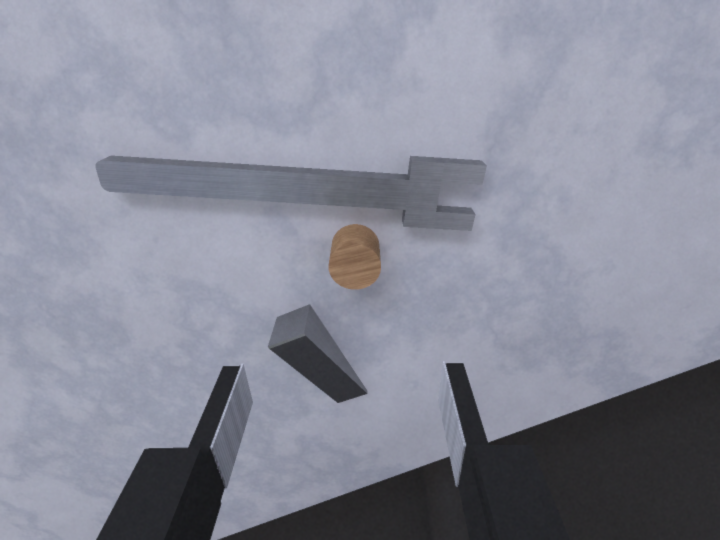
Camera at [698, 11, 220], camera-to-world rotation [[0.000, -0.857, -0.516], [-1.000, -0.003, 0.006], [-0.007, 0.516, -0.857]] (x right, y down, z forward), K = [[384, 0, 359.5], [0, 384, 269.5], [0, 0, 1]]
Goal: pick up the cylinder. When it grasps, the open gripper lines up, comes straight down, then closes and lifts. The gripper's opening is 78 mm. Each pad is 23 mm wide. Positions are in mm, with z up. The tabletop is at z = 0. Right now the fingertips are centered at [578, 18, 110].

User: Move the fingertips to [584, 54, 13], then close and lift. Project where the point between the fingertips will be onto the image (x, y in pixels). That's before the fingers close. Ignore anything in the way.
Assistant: [291, 254]

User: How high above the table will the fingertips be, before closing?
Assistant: 13 mm

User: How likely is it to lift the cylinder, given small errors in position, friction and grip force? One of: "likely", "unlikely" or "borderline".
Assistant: unlikely
